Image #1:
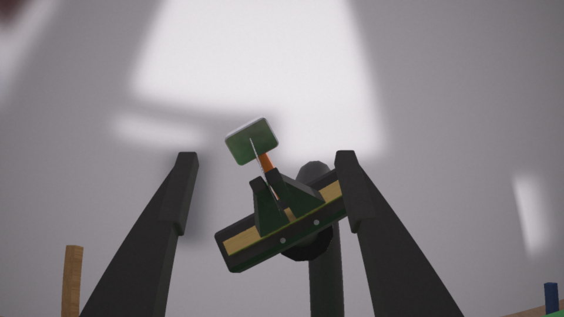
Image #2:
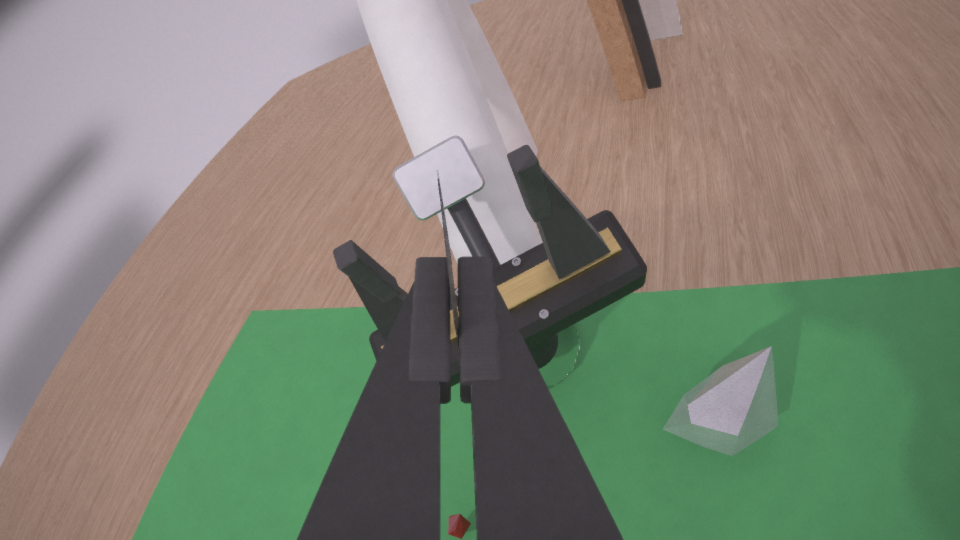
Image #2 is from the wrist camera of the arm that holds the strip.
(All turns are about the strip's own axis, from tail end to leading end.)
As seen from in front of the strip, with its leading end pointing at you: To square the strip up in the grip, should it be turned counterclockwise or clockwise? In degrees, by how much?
counterclockwise, 6 degrees
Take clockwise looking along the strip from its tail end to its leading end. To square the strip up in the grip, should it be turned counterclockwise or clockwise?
clockwise
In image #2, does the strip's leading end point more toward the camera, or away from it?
away
